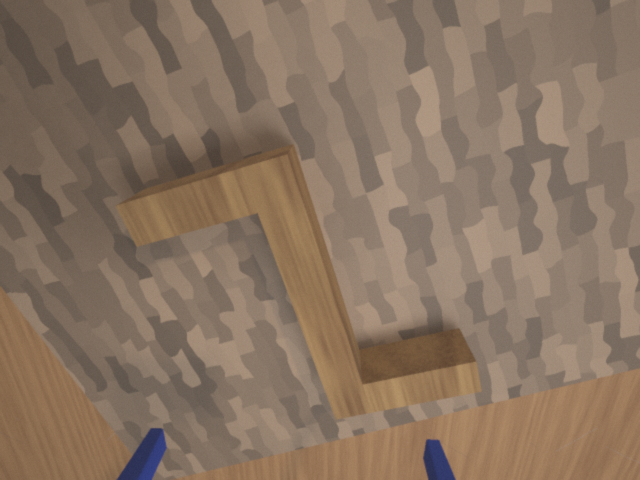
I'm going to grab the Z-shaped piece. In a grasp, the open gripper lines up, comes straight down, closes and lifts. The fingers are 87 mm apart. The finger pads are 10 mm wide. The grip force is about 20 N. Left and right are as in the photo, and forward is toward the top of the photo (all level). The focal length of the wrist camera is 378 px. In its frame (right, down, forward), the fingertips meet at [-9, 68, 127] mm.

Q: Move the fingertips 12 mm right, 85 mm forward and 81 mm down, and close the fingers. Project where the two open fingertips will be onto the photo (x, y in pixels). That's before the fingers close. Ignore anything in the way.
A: [235, 144] and [430, 149]

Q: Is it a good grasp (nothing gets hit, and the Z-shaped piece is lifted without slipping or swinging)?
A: No
